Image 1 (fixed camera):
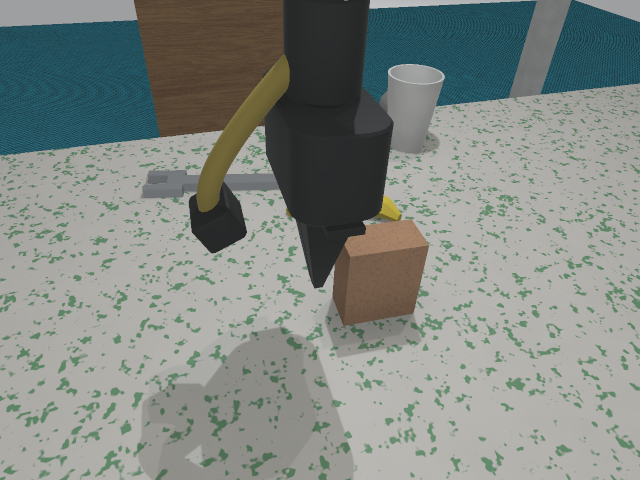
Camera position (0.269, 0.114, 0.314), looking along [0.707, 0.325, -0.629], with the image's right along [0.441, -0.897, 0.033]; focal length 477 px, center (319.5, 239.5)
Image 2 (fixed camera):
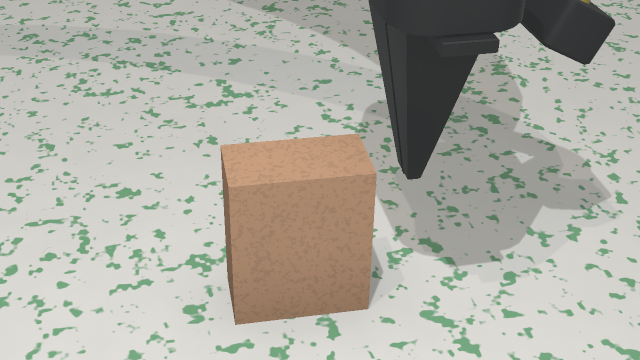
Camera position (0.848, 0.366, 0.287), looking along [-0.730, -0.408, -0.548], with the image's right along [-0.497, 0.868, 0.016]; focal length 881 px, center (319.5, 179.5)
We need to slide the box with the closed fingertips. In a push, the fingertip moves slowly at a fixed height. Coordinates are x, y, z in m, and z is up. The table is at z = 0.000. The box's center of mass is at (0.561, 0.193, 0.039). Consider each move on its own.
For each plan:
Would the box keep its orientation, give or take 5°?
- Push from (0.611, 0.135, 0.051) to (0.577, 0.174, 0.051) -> Yes.
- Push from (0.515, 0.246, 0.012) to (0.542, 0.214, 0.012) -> Yes.
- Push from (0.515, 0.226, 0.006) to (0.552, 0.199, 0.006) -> Yes.
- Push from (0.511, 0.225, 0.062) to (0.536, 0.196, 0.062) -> No.
